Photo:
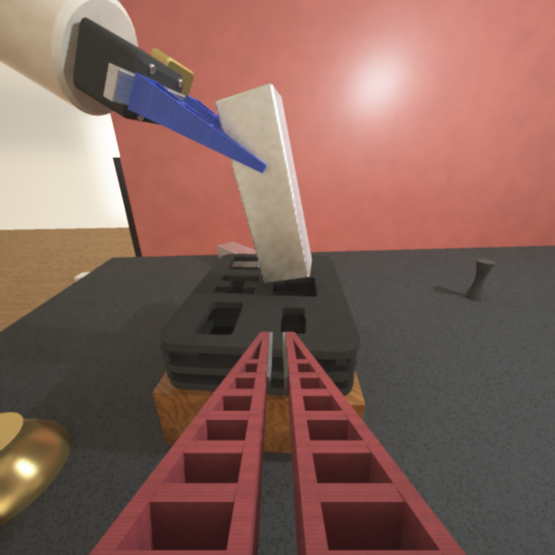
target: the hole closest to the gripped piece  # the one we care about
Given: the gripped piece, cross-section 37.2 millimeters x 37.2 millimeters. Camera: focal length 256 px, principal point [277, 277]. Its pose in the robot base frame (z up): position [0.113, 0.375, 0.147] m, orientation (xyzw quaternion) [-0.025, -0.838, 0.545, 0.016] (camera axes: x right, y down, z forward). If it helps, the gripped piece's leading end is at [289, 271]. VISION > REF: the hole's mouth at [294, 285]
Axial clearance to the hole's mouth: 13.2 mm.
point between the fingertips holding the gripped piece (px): [270, 168]
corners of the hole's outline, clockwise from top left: [274, 276], [314, 277], [317, 296], [270, 295]
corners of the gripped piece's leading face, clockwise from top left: [273, 266], [310, 260], [308, 277], [265, 283]
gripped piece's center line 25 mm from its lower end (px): [282, 243]
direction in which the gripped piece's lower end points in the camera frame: [0.22, 0.90, 0.39]
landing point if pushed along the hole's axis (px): [289, 285]
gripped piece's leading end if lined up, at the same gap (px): [294, 271]
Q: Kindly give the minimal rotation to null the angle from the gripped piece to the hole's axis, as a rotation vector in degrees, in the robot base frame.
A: [-1, -13, 0]
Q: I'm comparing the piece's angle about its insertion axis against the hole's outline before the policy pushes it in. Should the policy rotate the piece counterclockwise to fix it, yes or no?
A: Yes.
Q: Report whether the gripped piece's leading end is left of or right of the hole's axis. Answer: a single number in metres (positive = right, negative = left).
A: -0.0045
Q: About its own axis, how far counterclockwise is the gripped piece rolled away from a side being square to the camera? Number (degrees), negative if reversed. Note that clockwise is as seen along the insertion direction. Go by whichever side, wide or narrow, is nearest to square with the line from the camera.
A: -12
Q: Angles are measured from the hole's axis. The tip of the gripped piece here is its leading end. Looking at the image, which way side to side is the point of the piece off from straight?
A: Right
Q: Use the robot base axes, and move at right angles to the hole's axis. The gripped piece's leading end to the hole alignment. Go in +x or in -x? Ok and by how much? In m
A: 0.0045 m -x
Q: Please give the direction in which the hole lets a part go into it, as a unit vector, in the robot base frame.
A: [0.00, 0.00, -1.00]
